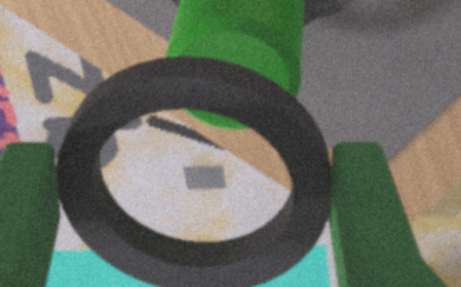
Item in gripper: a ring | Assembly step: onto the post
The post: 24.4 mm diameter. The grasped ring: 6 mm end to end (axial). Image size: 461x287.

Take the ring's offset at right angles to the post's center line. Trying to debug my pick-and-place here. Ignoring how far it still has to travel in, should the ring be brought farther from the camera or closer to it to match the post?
Closer
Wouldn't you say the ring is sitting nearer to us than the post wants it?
No
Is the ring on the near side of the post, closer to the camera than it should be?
No
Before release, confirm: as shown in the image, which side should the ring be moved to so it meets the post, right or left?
Right
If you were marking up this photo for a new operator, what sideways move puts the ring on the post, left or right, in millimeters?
Right, 3.3 mm
